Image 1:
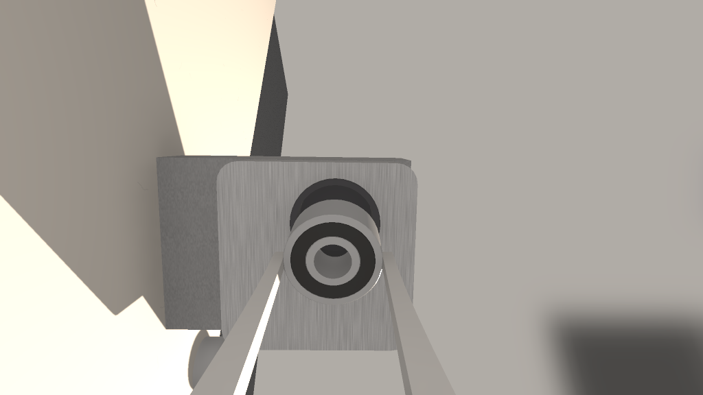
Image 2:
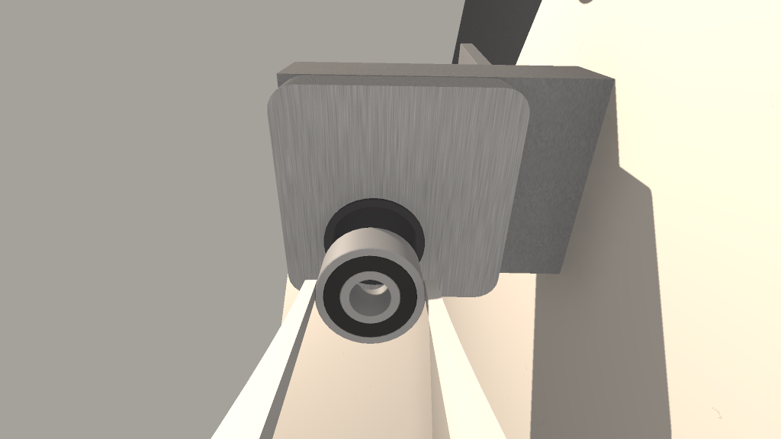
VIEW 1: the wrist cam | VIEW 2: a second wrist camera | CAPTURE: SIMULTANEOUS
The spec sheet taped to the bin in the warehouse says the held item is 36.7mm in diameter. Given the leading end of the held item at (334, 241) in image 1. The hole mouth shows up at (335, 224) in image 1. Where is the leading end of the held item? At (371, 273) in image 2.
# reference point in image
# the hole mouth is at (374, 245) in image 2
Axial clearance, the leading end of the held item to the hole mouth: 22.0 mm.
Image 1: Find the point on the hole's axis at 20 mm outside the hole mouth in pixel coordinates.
(334, 235)
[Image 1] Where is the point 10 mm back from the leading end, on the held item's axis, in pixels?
(333, 252)
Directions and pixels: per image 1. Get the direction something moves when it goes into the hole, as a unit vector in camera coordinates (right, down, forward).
[-0.01, -0.13, 0.99]
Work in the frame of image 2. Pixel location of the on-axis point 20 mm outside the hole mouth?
(372, 274)
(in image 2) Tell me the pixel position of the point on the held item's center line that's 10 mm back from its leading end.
(370, 287)
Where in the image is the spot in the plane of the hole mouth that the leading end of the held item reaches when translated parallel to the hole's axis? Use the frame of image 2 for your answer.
(373, 241)
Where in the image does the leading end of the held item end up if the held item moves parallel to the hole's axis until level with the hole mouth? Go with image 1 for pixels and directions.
(335, 228)
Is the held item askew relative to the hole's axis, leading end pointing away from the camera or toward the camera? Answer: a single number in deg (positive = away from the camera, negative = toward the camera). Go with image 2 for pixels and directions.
9
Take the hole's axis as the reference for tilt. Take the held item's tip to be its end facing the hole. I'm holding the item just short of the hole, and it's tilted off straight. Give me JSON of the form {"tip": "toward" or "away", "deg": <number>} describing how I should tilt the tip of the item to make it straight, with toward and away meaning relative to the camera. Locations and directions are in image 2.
{"tip": "toward", "deg": 9}
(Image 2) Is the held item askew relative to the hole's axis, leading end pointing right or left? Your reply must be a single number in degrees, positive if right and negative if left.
-1
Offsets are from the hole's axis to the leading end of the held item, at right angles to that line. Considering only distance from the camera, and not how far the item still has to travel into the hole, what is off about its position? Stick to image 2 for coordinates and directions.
It is too close to the camera
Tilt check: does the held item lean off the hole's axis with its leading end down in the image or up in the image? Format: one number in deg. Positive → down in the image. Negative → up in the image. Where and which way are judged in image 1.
-9
